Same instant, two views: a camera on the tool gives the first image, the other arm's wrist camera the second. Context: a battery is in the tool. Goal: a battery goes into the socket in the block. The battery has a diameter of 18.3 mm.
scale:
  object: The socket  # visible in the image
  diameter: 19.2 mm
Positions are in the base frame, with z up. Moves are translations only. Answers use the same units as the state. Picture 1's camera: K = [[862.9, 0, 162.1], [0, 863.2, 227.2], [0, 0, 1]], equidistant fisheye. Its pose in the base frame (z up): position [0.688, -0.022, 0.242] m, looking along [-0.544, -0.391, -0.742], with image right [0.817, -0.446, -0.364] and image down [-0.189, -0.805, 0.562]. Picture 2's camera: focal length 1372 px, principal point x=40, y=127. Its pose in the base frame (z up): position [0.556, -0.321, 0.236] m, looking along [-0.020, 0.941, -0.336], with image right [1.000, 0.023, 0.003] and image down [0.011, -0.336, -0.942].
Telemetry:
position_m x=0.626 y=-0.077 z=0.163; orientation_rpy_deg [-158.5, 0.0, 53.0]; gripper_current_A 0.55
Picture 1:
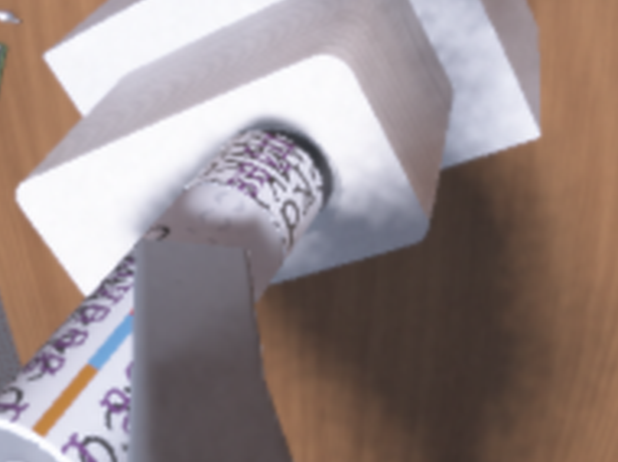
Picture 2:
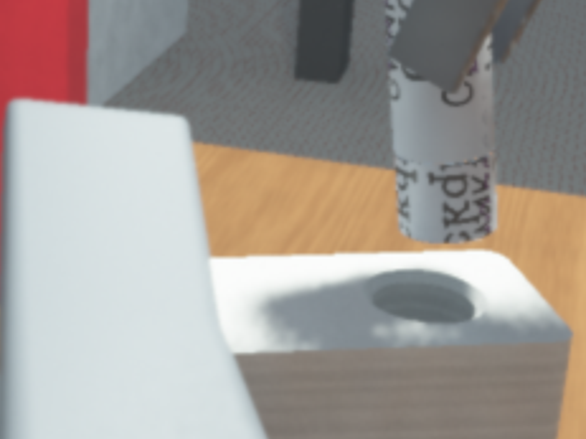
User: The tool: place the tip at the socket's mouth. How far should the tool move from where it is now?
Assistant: x=-0.005 y=-0.006 z=-0.011
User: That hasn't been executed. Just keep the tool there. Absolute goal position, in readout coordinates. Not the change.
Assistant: x=0.626 y=-0.077 z=0.163
